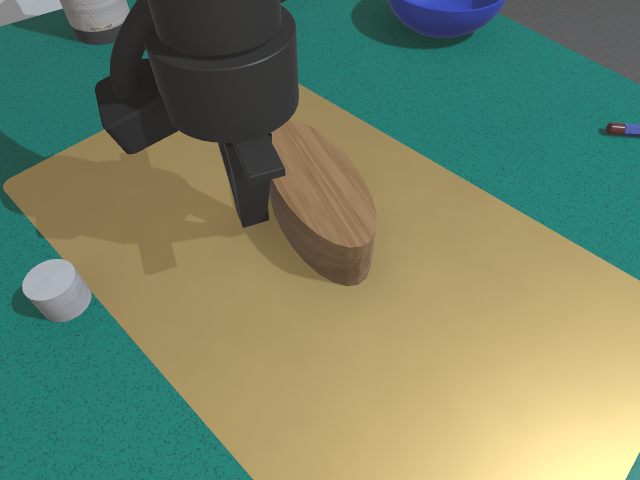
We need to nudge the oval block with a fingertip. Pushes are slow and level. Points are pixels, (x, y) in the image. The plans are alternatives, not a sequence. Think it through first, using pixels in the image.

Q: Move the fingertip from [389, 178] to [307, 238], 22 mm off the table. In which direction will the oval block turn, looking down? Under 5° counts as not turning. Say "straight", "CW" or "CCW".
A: Center of mass: [316, 198]
Looking along the push, its line passes 23 mm left of the center of mass.
Pushing on the left turns it clockwise.
Answer: CW

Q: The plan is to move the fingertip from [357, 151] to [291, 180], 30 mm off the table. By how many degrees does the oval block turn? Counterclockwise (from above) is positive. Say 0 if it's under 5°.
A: Center of mass: [316, 198]
Looking along the push, its line passes 19 mm right of the center of mass.
Pushing on the right turns it counterclockwise.
Answer: 32

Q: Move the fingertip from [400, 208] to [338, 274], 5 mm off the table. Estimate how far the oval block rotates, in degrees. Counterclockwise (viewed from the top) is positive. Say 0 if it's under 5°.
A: Center of mass: [316, 198]
Looking along the push, its line passes 47 mm left of the center of mass.
Pushing on the left turns it clockwise.
Answer: -34
